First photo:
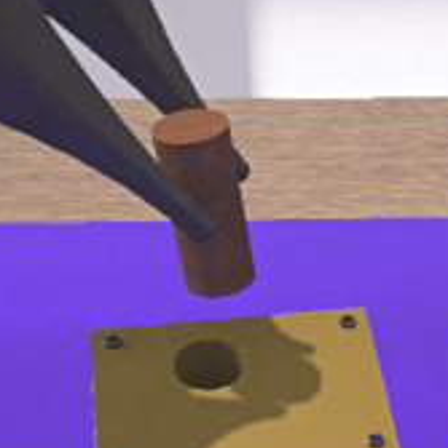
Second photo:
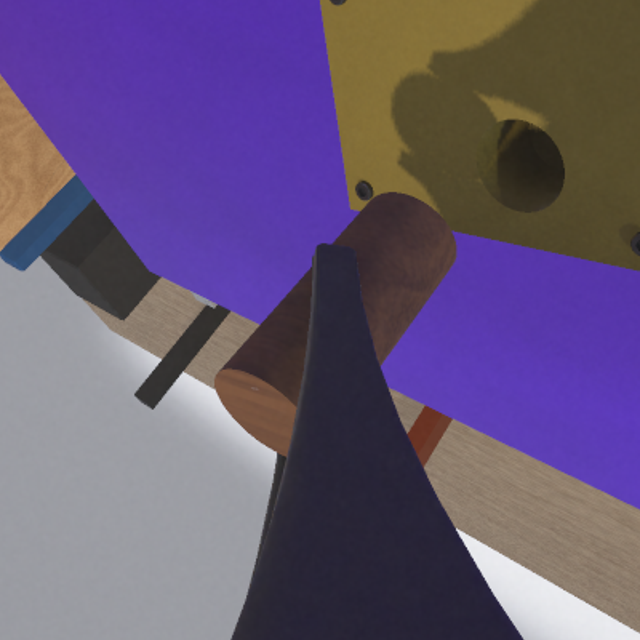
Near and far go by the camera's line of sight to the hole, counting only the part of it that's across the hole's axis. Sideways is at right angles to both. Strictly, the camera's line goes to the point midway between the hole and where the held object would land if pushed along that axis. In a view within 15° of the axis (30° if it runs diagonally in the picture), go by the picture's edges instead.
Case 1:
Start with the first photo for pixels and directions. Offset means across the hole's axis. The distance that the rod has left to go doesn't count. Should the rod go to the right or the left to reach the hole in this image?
The left

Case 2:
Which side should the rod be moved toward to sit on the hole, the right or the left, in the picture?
left

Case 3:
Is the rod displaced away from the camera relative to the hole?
Yes

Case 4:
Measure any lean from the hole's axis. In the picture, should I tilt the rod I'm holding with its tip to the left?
Yes

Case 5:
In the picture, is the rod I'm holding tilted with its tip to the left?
No

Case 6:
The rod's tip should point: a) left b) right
a

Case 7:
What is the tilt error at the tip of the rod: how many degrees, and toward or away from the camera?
12° toward the camera

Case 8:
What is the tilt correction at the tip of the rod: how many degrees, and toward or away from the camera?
12° away from the camera

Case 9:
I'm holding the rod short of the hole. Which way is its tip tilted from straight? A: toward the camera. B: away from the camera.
A
